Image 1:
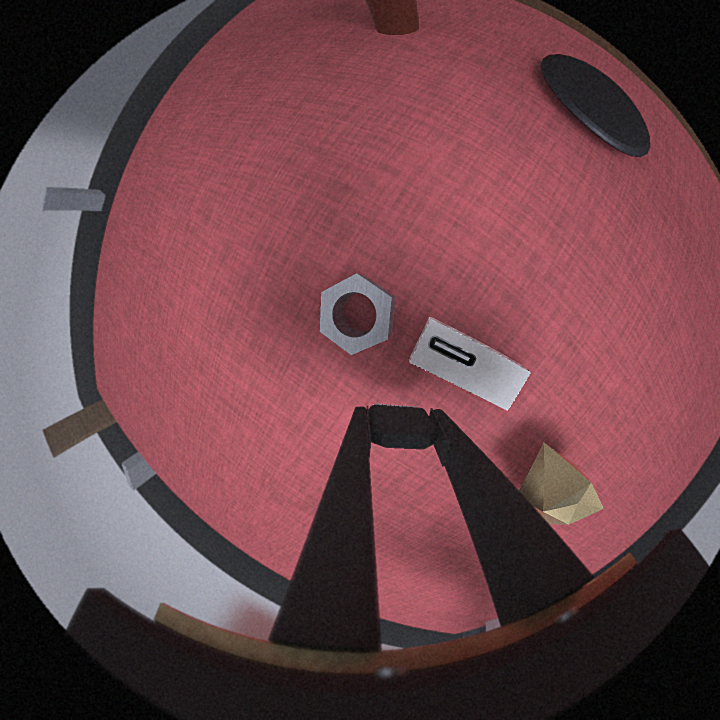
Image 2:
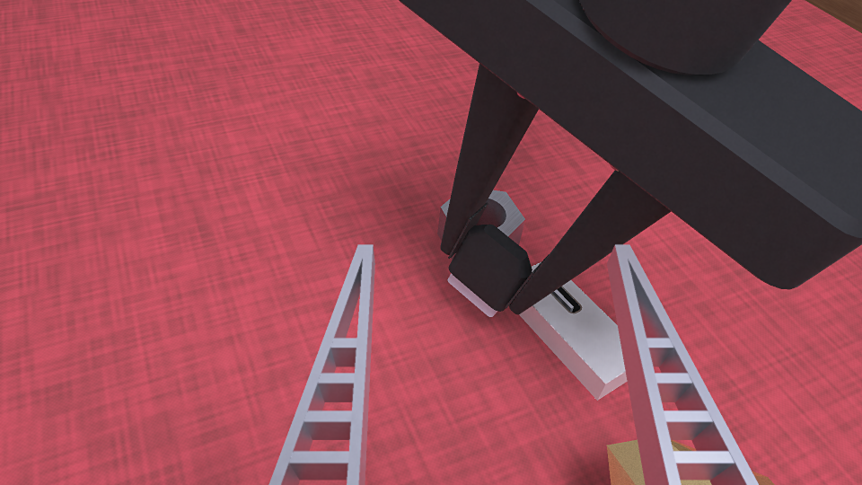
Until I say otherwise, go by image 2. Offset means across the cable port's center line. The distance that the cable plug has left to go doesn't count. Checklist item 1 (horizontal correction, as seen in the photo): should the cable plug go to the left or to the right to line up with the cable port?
Right
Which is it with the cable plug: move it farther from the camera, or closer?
Move it farther from the camera, 24 mm.
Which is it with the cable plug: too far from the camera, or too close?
Too close to the camera, 24 mm.
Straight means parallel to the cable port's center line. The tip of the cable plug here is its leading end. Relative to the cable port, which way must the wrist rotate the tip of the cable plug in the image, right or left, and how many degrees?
Right, 14 degrees
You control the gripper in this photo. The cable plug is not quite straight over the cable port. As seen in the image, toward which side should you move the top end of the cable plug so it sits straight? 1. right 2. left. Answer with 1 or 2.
2
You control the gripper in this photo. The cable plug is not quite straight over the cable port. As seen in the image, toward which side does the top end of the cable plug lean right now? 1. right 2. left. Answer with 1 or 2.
1
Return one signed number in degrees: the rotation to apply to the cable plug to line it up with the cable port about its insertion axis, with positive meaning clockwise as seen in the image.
18
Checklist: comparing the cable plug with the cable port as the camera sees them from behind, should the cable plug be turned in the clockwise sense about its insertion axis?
Yes
